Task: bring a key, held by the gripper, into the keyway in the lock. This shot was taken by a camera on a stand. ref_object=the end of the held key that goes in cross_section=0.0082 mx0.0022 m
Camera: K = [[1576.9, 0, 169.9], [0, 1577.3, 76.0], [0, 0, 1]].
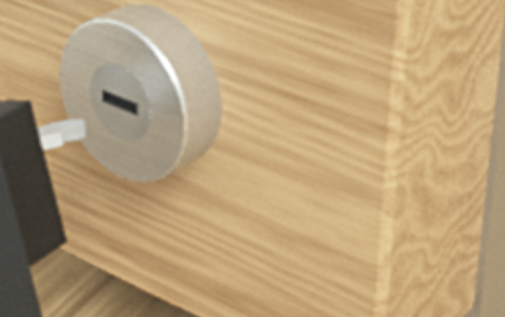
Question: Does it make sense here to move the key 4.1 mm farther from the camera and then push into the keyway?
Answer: Not yet. That move goes the wrong way. Tilt the key's back end 4° down in the image and 3° farther from the camera, pivoting on its leading end. Turn it 18° clockwise, as seen from its back end. Move the key 4.1 mm closer to the camera. Then guide it straight in.
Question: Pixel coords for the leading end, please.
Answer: [80, 125]
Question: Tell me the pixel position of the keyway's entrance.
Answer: [120, 102]
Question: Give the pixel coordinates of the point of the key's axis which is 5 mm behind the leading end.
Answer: [59, 133]
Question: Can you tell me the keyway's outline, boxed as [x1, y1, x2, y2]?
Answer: [102, 89, 138, 116]
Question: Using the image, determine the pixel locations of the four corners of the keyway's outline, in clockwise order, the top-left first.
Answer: [102, 89], [138, 103], [138, 116], [102, 101]
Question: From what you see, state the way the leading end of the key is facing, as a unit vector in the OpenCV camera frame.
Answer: [0.65, -0.24, 0.72]
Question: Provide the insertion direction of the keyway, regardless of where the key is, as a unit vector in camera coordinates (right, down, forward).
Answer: [0.65, -0.32, 0.68]
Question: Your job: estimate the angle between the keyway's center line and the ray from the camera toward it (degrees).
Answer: 49°
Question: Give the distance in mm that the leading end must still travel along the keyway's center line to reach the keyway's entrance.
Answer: 6.7 mm
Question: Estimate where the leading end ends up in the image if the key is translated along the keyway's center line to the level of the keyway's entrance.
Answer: [107, 112]
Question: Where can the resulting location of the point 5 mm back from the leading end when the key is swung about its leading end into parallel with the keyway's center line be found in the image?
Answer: [59, 135]
